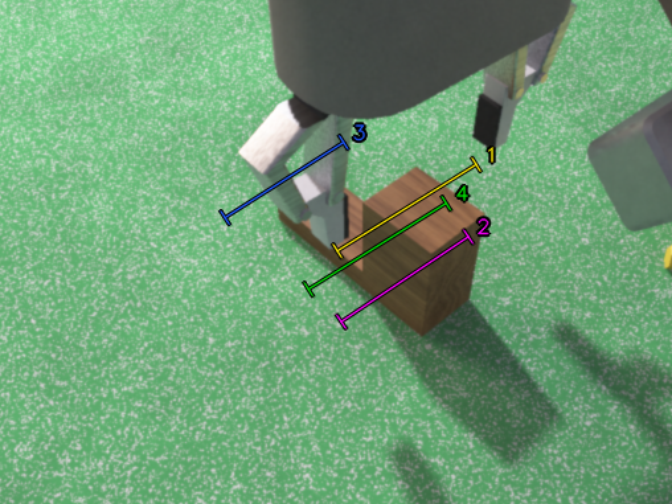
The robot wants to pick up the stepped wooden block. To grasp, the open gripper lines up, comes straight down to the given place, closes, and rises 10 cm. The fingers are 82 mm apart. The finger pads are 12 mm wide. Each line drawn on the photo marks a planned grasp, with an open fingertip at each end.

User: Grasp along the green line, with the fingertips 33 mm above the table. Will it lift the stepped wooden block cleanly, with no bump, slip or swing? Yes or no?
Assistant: Yes
